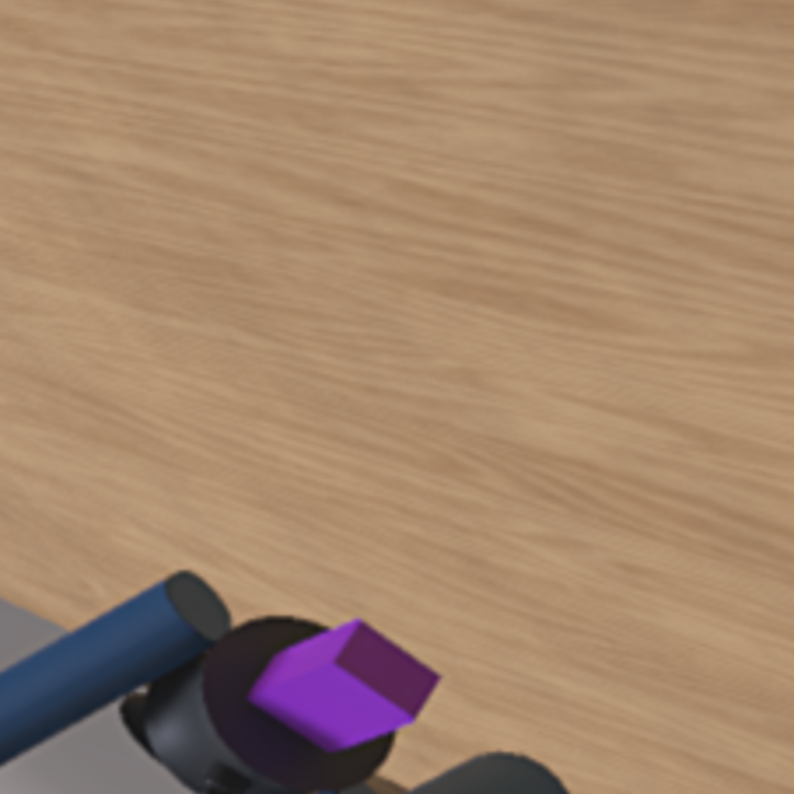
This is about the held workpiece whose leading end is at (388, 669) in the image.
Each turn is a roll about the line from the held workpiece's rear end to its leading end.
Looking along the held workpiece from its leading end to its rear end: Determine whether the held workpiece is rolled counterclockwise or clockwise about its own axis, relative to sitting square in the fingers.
Counterclockwise
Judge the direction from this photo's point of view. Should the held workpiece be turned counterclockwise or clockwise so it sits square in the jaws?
Clockwise
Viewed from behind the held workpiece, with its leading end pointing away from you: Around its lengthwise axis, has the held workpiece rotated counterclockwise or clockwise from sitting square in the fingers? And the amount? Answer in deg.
Clockwise, 20°
